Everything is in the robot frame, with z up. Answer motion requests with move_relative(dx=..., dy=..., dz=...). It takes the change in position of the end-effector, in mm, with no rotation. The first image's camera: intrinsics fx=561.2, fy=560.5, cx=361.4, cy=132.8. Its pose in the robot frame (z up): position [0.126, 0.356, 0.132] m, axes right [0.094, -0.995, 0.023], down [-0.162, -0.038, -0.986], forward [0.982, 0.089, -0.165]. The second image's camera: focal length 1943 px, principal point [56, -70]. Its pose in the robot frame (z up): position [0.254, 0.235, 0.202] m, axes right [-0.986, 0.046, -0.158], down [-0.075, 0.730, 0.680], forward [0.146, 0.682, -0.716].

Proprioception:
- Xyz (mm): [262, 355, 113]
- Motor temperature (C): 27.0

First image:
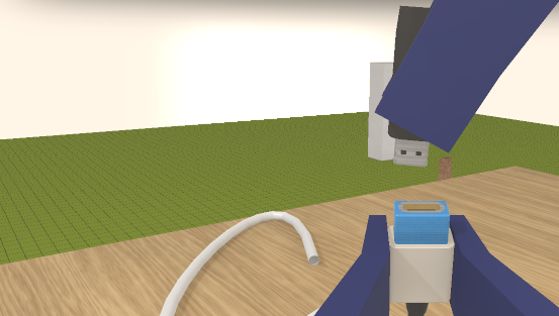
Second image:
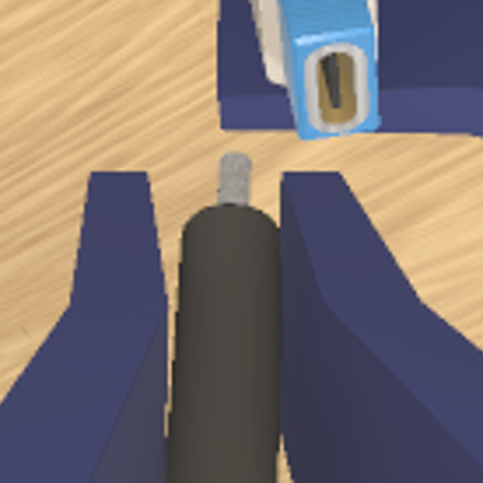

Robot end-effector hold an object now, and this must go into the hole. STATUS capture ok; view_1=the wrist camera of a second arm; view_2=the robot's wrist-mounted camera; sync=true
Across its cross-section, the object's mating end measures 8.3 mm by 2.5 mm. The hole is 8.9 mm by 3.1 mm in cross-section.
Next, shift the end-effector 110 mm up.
move_relative(dx=0, dy=0, dz=110)
